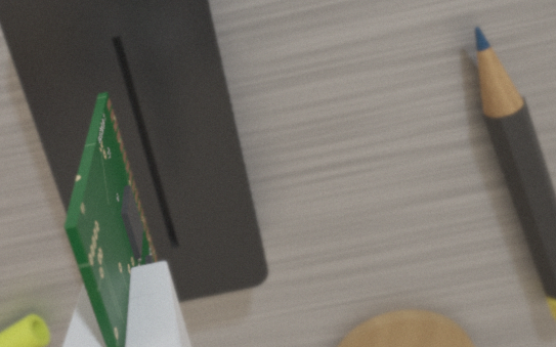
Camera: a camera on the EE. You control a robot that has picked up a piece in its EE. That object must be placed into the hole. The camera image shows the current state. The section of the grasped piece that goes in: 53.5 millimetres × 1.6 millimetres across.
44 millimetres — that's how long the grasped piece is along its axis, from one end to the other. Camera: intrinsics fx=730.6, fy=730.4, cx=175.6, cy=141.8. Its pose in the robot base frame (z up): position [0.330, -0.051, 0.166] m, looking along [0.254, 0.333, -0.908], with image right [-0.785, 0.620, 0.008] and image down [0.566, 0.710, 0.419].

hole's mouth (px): (147, 149)
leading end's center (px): (142, 224)
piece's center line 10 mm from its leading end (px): (140, 254)
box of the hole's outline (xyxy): [111, 37, 179, 246]
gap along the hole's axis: 32.4 mm
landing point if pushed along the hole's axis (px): (147, 149)

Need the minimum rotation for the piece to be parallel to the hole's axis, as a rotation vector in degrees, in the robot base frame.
[0, 0, 0]
